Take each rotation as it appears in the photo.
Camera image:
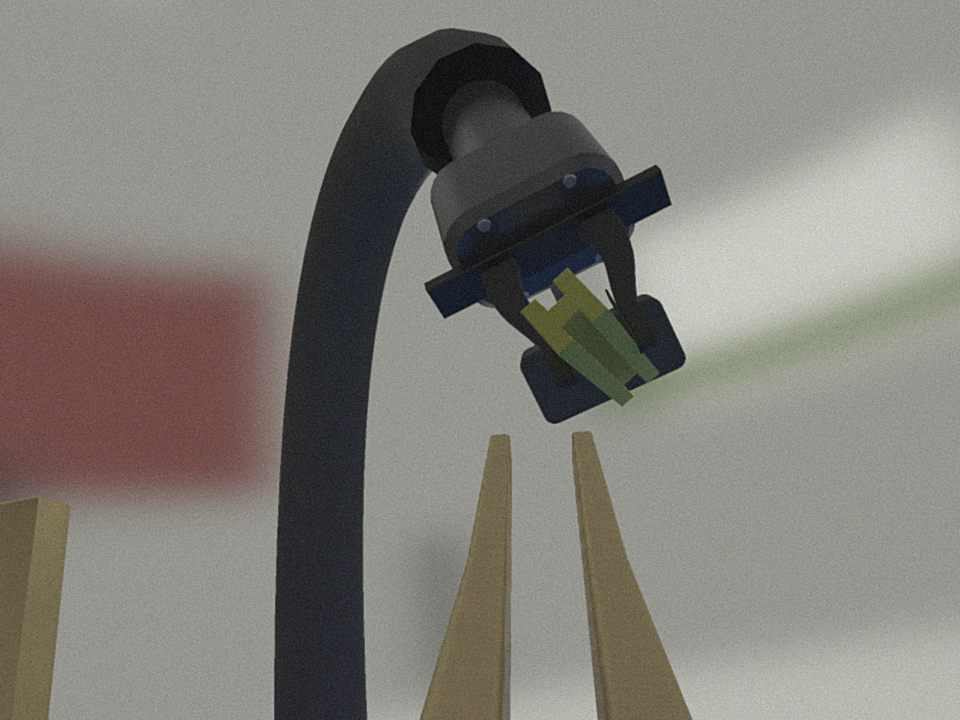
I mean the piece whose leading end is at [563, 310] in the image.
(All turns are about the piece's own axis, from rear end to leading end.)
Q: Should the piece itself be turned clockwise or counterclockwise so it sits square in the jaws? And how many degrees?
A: 15° clockwise
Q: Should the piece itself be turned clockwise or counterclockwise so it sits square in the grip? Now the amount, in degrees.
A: 15° clockwise
